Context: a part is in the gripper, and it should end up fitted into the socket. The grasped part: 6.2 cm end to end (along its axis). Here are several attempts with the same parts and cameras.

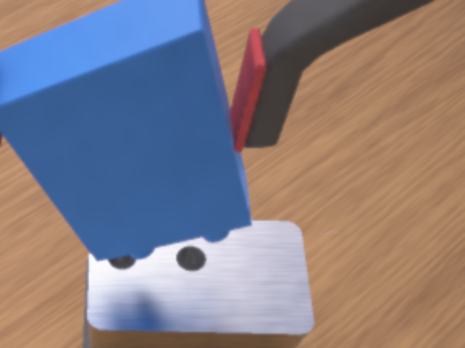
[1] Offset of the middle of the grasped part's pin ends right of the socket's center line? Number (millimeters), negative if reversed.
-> 5.5
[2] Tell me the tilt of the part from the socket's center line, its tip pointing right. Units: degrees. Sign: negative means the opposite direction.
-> 22
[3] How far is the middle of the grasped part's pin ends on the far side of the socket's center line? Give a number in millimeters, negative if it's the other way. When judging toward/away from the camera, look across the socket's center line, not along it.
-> -2.2
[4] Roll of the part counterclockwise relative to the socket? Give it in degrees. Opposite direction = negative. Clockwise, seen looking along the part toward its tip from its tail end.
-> 1
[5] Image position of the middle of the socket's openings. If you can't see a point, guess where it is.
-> (156, 257)

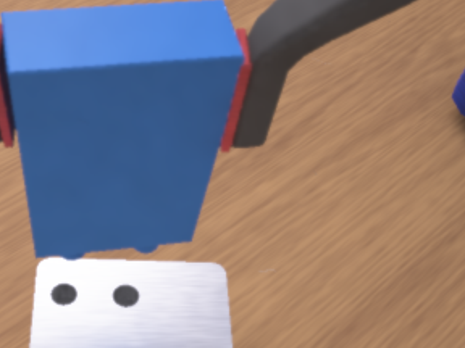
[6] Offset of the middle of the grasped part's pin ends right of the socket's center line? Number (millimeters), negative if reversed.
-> 4.3
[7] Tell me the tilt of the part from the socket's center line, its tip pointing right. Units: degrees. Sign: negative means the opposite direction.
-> -1
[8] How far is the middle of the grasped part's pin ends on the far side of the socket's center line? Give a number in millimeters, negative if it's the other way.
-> -3.8
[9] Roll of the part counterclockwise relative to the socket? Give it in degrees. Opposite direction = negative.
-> 10
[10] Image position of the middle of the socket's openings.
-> (94, 294)

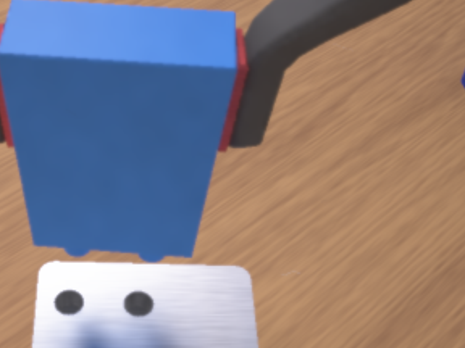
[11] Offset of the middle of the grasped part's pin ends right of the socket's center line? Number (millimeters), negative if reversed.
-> 3.0
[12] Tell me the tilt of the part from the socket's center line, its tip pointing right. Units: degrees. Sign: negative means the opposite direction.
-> 0
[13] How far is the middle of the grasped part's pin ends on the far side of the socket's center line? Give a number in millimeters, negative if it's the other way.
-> 8.6
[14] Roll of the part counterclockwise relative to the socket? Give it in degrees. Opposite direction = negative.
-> -4
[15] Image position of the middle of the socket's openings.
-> (103, 302)

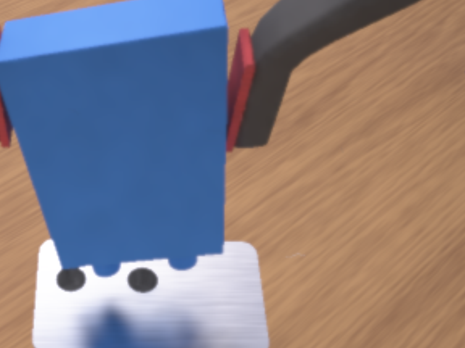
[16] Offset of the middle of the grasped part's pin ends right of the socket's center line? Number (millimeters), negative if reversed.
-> 10.6
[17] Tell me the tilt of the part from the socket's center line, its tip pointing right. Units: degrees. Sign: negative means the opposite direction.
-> 10
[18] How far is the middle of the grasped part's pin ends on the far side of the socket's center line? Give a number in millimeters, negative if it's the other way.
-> -1.1
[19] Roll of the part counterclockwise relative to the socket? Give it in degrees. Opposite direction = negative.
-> -1
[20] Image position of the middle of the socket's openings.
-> (106, 279)

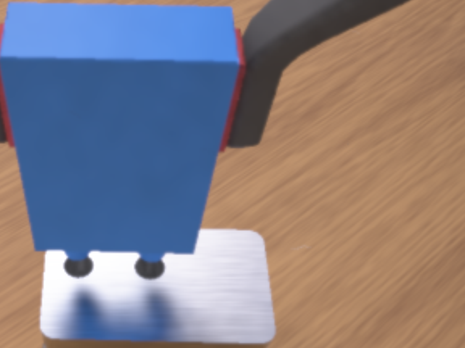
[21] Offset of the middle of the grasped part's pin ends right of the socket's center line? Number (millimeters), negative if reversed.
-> 0.0
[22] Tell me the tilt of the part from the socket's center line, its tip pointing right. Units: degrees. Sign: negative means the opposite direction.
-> 0
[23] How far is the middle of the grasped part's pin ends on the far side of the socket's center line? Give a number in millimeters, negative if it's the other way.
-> 0.0
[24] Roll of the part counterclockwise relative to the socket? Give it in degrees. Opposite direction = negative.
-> 0
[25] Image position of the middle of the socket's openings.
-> (114, 266)

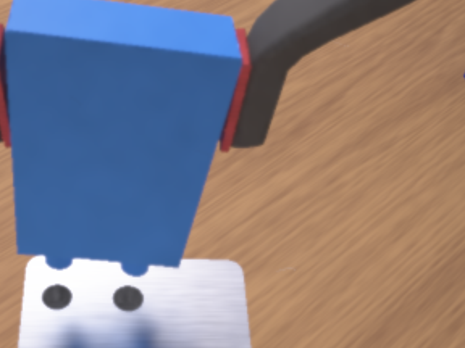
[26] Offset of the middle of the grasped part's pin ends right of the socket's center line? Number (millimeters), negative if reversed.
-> 1.5
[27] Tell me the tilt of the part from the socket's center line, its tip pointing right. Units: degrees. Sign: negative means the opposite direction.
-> -6
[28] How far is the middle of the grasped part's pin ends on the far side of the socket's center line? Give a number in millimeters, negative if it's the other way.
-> 3.3
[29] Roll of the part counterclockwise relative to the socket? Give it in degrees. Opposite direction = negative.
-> 0
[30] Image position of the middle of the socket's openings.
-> (92, 297)

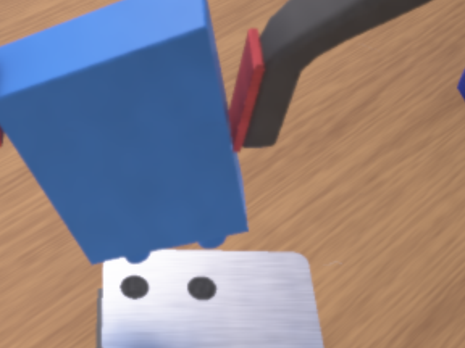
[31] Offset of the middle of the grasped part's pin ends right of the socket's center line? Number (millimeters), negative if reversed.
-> -0.4
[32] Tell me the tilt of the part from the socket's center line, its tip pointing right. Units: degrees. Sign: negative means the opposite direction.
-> 21
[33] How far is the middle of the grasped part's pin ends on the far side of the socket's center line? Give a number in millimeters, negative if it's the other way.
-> 0.2
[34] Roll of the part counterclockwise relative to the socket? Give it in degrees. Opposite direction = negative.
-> 0
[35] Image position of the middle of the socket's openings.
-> (168, 287)
